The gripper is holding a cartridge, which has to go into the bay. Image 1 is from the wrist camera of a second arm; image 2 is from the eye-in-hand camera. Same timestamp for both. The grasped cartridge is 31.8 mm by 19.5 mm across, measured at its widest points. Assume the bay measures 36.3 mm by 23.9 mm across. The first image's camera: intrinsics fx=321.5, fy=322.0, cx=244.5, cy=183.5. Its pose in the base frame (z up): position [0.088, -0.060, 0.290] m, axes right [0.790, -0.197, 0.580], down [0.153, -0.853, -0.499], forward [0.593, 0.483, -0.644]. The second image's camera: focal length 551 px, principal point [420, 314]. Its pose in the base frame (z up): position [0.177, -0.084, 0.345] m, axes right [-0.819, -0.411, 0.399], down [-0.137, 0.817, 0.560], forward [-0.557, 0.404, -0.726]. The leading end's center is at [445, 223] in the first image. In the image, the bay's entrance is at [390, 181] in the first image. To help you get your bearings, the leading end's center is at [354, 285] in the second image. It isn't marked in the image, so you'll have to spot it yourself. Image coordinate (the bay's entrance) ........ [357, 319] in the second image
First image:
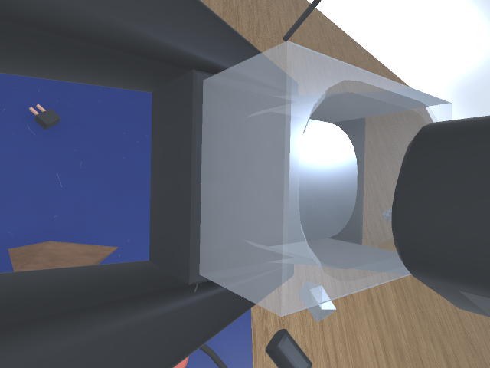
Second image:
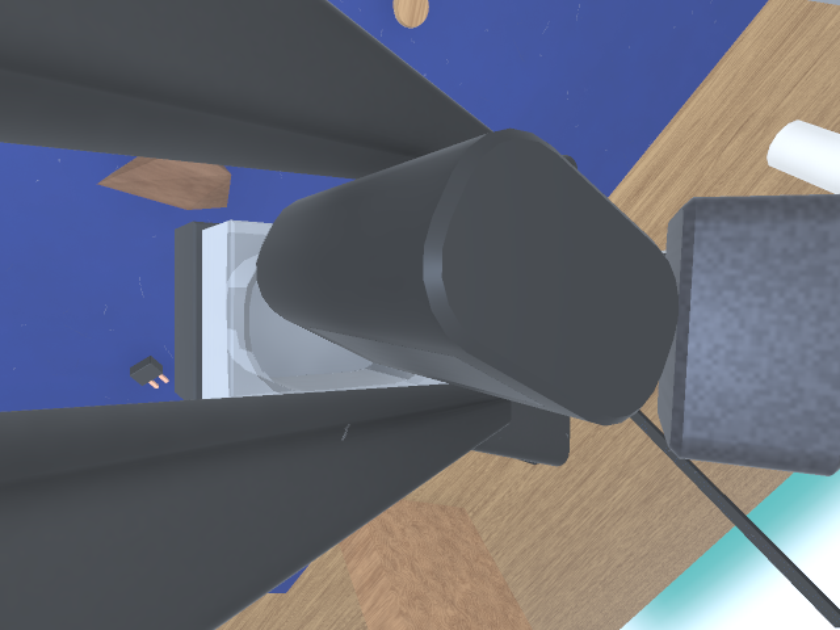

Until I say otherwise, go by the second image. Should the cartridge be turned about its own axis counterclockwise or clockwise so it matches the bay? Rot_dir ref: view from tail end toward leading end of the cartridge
Counterclockwise
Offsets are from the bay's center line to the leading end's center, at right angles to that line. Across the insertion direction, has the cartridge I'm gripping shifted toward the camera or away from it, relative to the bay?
It has shifted toward the camera.
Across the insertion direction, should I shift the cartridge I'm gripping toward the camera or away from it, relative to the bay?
I should shift it away from the camera.
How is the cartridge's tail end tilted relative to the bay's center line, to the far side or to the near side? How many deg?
Near side, 1°
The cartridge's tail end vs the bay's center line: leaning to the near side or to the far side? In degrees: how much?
Near side, 1°
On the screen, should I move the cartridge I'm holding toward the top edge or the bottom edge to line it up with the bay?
bottom
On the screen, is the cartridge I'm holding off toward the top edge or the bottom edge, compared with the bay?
top
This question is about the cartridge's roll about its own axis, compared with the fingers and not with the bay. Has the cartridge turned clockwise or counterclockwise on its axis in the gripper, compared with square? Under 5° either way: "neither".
Clockwise
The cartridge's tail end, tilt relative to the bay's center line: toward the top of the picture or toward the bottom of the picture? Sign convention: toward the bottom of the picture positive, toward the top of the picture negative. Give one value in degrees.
+1
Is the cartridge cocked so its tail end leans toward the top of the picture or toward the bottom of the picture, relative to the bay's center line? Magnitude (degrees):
Down, 1°
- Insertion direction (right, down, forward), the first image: [-0.60, -0.03, 0.80]
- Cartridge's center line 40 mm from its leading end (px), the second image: [534, 289]
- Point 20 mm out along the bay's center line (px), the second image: [423, 326]
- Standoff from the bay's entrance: 6.0 mm
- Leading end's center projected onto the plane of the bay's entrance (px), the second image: [338, 285]
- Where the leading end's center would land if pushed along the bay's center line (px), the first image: [402, 218]
